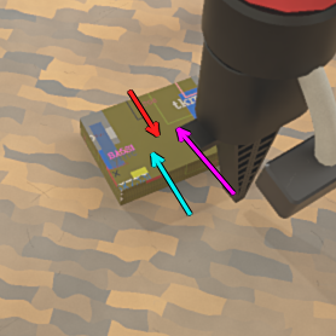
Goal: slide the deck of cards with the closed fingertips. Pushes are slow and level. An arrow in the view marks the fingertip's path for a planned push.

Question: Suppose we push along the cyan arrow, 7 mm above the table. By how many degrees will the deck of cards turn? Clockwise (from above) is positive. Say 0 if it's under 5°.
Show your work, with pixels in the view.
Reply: The push goes from (189, 213) to (153, 154).
In the view, it goes mostly up.
The center of mass is at (160, 137).
The push's line passes left of the center of mass.
Pushing up, left of the center of mass, turns it clockwise.
Answer: 10
